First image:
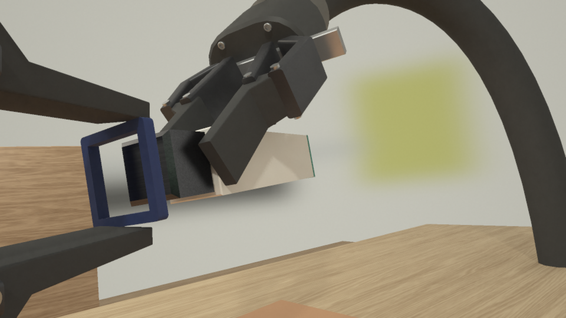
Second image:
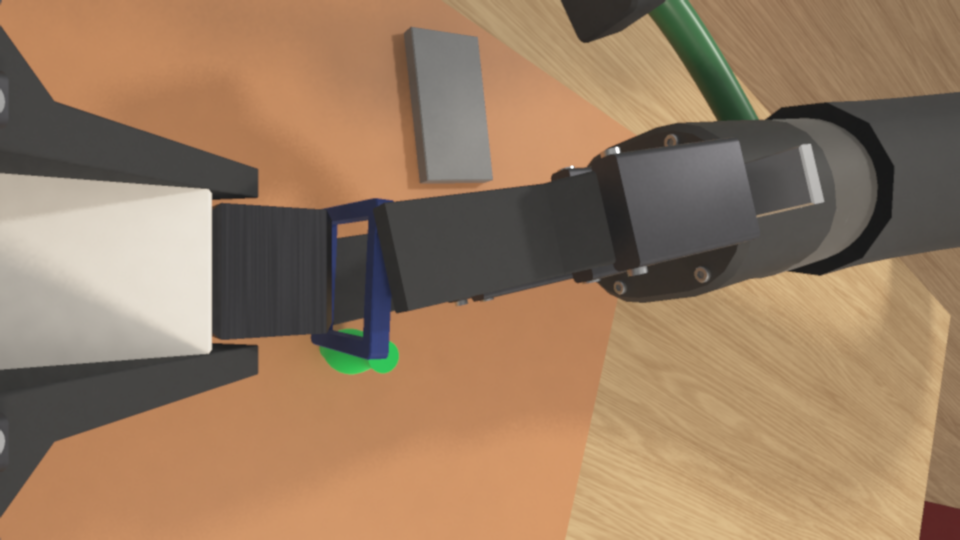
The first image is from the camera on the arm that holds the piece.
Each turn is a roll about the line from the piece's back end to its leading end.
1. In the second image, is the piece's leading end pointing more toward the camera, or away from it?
Toward

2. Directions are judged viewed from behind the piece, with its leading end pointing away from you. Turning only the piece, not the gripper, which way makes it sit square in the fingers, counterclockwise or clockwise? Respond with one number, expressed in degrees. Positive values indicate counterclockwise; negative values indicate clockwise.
-8

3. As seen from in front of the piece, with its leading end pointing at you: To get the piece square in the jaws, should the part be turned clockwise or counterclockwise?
Counterclockwise

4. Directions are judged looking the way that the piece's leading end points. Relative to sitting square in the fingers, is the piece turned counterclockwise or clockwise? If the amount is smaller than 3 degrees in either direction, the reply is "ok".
Counterclockwise

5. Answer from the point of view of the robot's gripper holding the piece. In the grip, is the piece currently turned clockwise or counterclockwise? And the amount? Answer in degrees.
Counterclockwise, 8 degrees
